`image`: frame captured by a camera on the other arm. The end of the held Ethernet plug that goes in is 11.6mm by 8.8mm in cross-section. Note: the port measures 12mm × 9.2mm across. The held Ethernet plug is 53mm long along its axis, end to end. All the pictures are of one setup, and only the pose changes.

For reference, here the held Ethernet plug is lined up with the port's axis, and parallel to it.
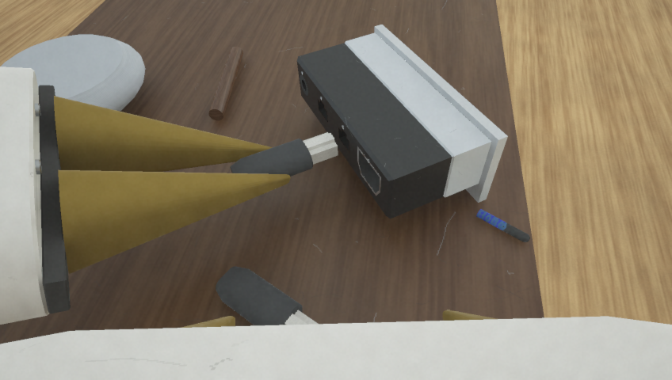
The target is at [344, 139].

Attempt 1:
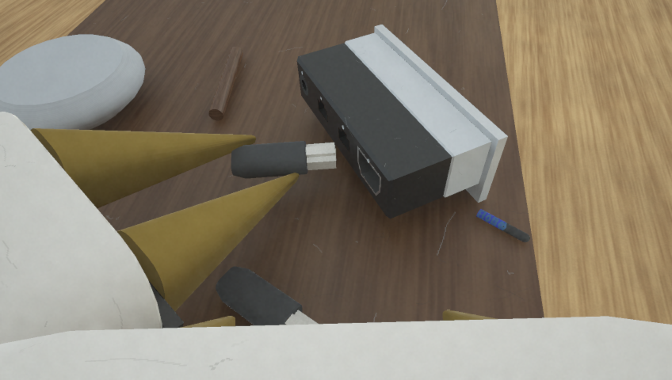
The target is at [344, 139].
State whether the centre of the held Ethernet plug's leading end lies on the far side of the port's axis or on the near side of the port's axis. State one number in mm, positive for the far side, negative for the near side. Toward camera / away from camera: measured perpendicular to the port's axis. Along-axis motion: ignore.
-1
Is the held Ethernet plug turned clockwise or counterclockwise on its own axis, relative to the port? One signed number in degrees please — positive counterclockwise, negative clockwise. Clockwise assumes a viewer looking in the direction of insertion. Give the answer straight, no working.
-9
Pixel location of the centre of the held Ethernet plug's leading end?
[335, 155]
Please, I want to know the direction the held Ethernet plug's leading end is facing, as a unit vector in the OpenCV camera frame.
[1.00, -0.07, 0.01]
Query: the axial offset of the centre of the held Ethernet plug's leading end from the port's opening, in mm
7 mm

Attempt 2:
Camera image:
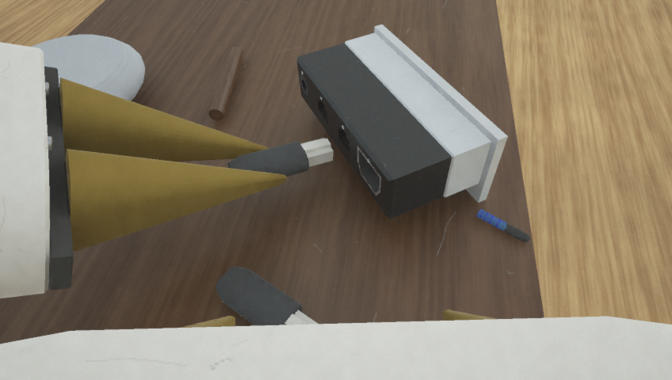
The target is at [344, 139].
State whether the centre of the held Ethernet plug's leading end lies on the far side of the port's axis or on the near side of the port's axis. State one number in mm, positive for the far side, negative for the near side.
9
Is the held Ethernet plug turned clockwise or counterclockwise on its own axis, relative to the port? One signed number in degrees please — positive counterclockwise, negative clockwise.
1
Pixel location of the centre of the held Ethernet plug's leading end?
[328, 148]
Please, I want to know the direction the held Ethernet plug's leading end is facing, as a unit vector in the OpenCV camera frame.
[0.90, -0.27, 0.34]
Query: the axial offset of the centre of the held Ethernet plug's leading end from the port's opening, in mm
7 mm

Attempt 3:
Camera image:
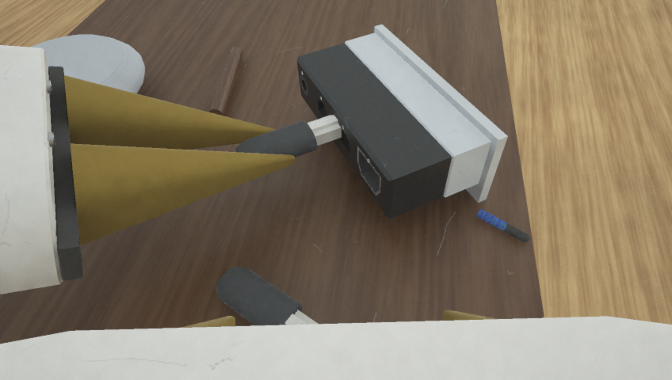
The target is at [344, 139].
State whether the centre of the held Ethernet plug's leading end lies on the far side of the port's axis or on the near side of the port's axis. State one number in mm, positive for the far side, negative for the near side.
3
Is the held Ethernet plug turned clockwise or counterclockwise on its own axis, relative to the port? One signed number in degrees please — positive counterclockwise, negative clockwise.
0
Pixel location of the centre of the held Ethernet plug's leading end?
[336, 125]
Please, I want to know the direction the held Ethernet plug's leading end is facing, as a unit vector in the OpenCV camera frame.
[0.90, -0.35, 0.25]
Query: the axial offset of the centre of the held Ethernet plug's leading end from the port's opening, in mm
0 mm

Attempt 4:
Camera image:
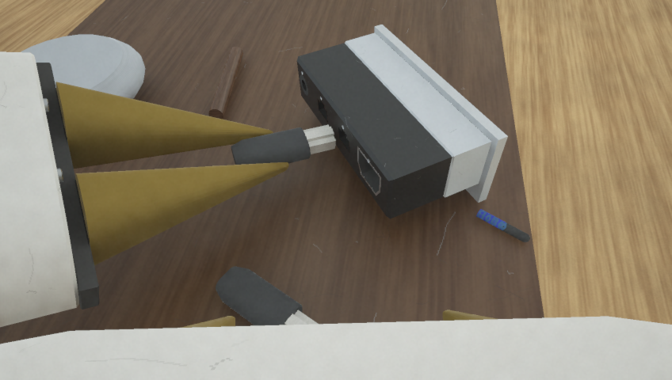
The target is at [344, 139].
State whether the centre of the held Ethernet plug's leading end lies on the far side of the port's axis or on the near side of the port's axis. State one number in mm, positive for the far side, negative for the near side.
9
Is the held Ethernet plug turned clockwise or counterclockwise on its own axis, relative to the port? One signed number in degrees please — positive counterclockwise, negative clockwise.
-10
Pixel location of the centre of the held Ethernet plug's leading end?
[332, 136]
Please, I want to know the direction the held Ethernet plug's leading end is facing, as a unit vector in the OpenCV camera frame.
[0.93, -0.25, 0.26]
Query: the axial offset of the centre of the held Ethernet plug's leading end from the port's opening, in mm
3 mm

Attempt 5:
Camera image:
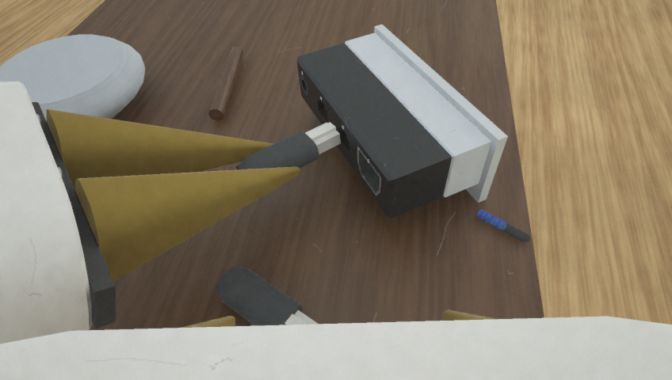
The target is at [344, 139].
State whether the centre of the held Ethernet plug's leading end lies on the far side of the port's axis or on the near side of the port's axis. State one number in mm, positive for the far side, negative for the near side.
2
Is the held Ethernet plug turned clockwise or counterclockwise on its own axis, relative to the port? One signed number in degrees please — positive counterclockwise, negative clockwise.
2
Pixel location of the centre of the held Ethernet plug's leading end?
[333, 132]
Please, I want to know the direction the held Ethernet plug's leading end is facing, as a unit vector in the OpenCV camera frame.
[0.81, -0.45, 0.37]
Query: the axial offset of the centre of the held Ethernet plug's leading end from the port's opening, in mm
3 mm

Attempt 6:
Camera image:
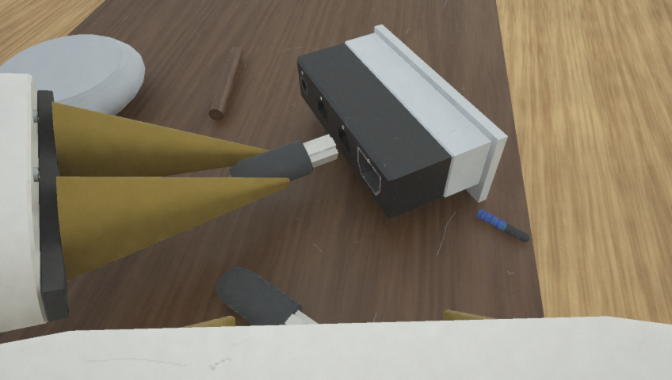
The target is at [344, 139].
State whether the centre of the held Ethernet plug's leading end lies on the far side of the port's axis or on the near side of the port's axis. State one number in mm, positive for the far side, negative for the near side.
-1
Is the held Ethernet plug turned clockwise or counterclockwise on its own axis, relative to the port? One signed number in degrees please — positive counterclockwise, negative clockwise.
-19
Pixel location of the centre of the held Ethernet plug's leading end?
[333, 146]
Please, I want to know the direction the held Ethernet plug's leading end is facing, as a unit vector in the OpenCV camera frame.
[0.90, -0.35, 0.24]
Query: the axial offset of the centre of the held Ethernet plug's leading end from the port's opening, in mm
7 mm
